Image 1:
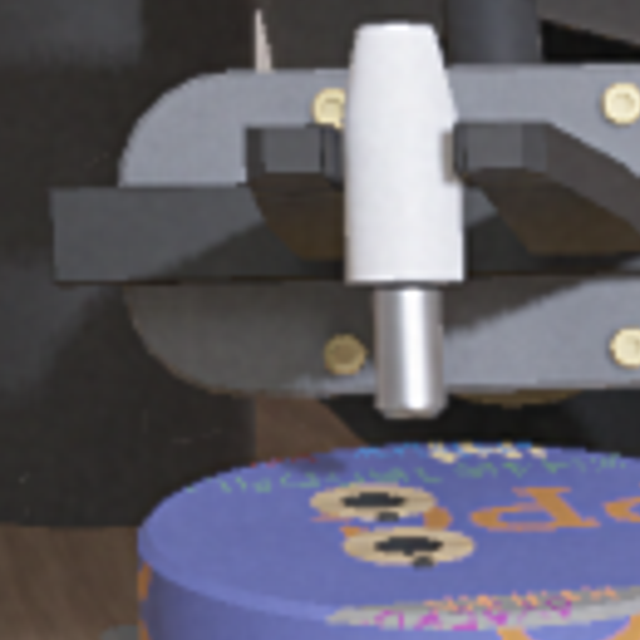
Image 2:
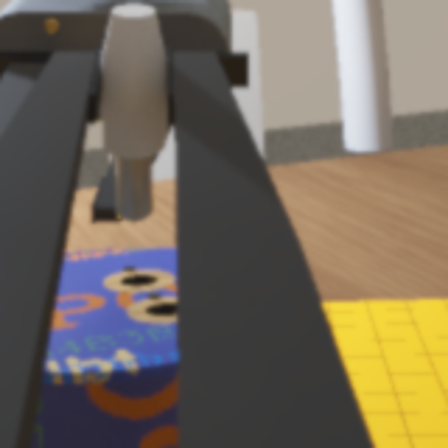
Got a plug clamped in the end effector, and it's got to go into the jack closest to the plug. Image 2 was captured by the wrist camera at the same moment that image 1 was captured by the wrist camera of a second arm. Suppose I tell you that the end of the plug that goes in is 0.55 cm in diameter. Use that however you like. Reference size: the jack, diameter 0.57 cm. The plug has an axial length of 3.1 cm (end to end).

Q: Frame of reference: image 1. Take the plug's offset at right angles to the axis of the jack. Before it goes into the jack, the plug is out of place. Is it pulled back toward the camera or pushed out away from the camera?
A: Pushed out
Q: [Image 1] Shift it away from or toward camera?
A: Toward
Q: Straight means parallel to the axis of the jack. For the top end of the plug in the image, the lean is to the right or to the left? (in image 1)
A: left
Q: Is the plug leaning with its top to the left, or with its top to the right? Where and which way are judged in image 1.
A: Top to the left
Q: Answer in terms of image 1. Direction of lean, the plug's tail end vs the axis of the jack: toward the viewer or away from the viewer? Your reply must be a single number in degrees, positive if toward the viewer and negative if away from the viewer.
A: -13
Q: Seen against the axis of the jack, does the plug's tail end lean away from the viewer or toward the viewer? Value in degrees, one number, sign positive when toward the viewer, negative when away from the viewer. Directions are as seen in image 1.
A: -13
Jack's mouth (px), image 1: (408, 545)
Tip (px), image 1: (411, 417)
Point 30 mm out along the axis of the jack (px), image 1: (404, 179)
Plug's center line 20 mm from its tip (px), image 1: (401, 169)
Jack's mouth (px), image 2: (139, 280)
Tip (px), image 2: (134, 215)
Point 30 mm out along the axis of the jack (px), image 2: (130, 76)
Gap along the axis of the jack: 10 mm
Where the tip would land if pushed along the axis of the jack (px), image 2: (137, 286)
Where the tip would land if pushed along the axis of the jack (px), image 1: (413, 536)
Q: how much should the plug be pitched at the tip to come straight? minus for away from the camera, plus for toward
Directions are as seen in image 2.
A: +13°
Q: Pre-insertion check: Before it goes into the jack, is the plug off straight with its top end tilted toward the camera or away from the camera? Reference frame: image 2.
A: Its top end is tilted 13° toward the camera.
